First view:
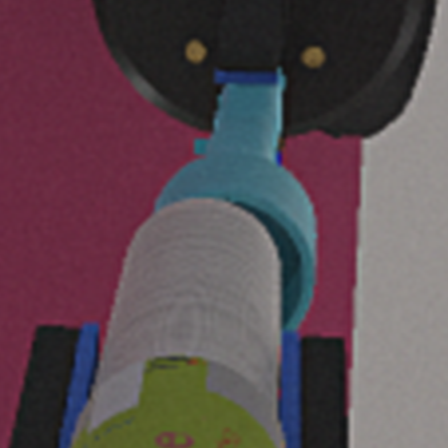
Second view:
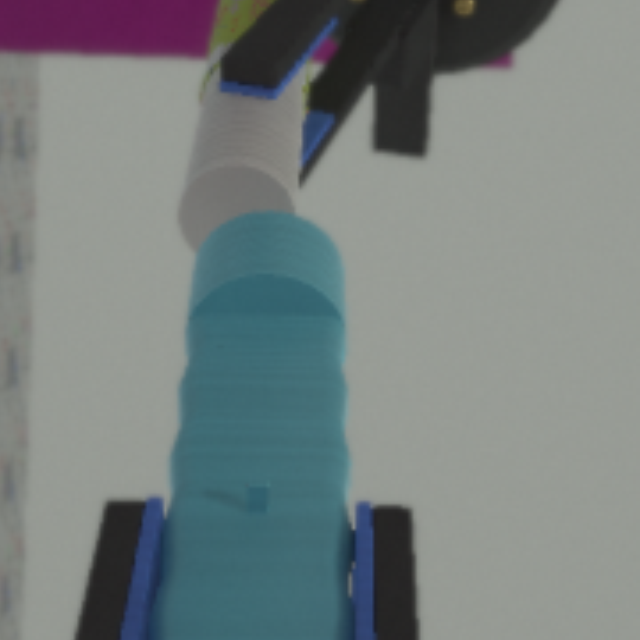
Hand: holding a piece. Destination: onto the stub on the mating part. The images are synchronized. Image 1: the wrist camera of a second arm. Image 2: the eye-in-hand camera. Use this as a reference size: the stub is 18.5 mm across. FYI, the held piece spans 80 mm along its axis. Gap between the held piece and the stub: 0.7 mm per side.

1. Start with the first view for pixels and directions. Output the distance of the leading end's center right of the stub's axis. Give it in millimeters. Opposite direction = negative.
2.9
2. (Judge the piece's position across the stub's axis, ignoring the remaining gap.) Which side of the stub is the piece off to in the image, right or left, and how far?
Right, 2.9 mm
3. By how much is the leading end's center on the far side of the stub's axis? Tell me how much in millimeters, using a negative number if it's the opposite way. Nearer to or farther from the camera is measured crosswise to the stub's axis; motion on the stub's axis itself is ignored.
5.5
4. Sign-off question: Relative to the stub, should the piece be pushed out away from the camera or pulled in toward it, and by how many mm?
In toward the camera, 5.5 mm
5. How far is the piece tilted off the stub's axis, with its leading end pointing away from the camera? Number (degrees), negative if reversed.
-1.4
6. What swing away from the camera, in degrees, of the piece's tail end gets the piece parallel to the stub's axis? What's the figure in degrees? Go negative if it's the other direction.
-1.4
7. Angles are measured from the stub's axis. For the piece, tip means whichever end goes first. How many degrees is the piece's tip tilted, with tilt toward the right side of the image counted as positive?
-1.7°
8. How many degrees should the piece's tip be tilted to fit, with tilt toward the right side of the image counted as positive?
1.7°
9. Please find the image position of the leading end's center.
[225, 277]
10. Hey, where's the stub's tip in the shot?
[202, 272]
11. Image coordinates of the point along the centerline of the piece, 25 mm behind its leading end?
[236, 214]
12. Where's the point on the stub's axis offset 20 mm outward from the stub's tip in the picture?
[209, 214]
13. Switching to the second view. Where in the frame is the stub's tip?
[237, 217]
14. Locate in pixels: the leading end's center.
[268, 275]
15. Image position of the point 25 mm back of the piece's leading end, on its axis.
[264, 374]
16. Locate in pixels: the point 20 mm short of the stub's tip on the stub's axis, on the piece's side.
[227, 283]
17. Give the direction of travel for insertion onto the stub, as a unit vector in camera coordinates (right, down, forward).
[-0.02, -0.41, 0.91]
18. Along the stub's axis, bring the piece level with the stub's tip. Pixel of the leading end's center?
[273, 233]
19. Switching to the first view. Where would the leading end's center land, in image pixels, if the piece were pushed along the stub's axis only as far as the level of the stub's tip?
[221, 318]
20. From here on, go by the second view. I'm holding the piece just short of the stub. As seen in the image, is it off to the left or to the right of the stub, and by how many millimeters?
To the right, 5.9 mm
